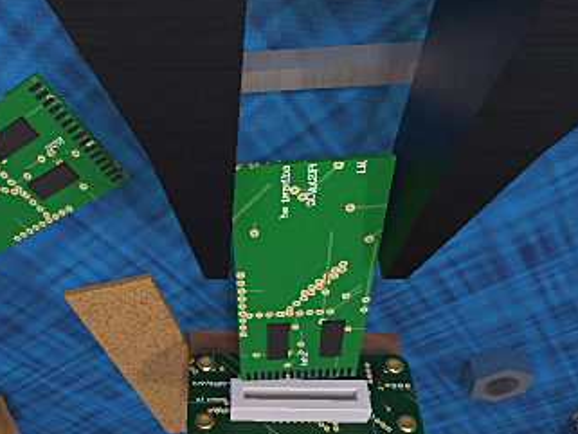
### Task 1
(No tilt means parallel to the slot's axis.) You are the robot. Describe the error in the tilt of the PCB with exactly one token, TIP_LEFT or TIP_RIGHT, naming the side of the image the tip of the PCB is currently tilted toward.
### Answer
TIP_RIGHT

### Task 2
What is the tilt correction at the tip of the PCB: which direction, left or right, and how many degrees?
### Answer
Left, 6°

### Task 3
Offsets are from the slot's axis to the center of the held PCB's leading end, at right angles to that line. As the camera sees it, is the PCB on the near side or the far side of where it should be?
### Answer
the near side

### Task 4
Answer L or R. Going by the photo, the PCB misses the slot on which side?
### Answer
L

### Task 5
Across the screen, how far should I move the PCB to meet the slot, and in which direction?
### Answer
2 mm to the right

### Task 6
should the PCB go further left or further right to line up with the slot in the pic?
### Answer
further right

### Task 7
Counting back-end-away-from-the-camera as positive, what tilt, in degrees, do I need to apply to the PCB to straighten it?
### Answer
-4 degrees

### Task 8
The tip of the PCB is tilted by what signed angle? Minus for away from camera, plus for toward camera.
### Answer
+4°
